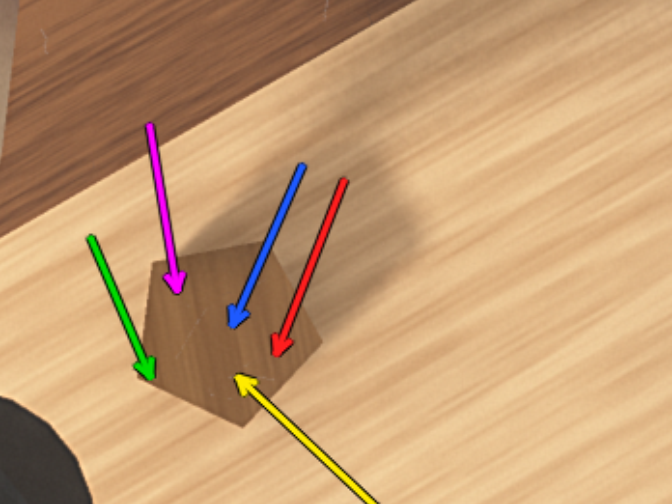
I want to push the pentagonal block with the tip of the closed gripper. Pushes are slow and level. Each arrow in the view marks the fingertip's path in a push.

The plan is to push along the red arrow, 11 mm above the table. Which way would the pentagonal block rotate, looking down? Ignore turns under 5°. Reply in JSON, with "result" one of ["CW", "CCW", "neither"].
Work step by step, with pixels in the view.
The push goes from (344, 180) to (276, 353).
In the view, it goes mostly down.
The center of mass is at (225, 328).
The push's line passes right of the center of mass.
Pushing down, right of the center of mass, turns it clockwise.
Answer: {"result": "CW"}
